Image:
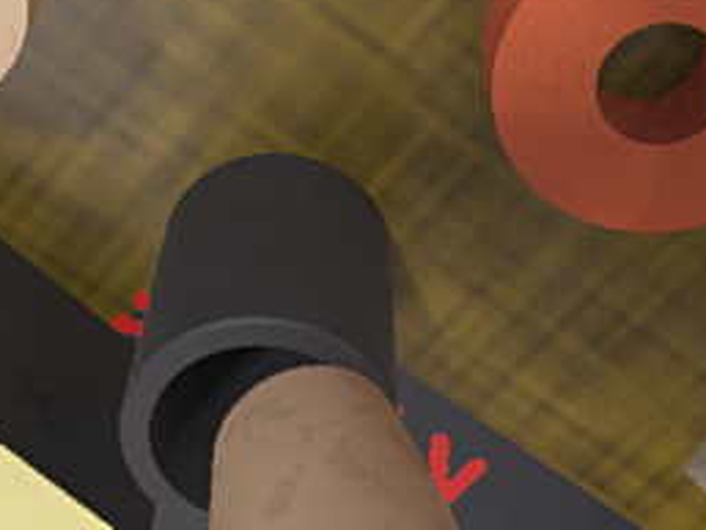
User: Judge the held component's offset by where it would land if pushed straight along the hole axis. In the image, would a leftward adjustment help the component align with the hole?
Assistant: Yes
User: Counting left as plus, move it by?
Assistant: 4.9 mm
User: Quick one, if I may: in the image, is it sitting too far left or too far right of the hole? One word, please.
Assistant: right
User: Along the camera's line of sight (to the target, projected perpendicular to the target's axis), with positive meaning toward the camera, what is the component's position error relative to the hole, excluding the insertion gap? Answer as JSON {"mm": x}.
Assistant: {"mm": 0.7}
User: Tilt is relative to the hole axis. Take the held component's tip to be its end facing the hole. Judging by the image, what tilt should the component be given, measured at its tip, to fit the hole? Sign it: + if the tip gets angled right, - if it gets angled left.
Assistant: 10°
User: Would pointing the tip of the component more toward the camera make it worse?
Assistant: No
